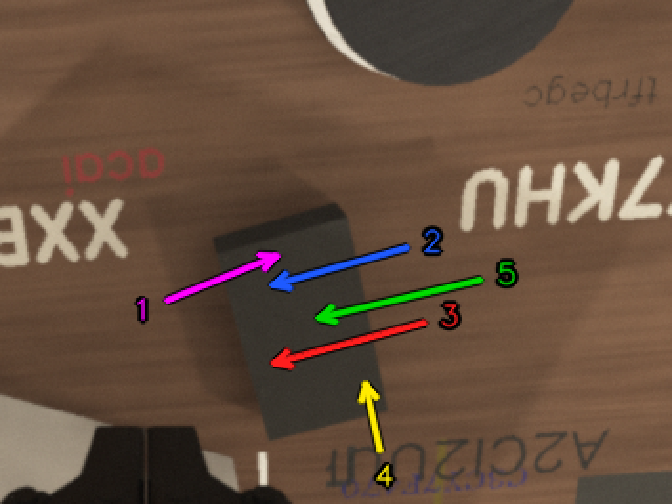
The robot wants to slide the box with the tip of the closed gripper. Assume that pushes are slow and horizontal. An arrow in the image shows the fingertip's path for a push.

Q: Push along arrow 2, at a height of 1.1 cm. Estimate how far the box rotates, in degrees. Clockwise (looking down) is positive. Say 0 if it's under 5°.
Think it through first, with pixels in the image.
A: The push goes from (406, 247) to (273, 284).
In the image, it goes mostly left.
The center of mass is at (301, 325).
The push's line passes above the center of mass.
Pushing left, above the center of mass, turns it counterclockwise.
Answer: -42
